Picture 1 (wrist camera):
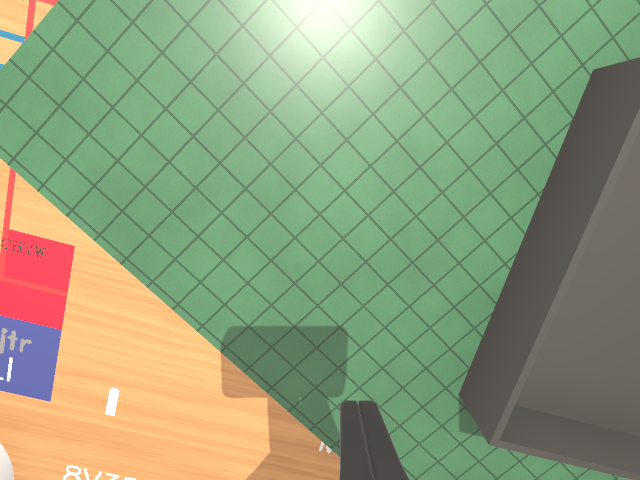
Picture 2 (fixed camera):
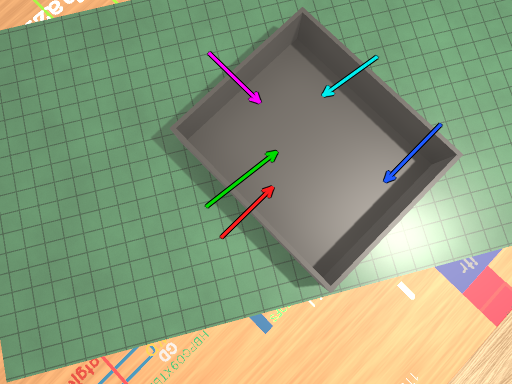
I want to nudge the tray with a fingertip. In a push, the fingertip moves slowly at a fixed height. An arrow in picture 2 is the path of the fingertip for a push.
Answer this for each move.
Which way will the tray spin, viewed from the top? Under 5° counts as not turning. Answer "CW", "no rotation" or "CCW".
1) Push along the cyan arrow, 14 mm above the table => CCW
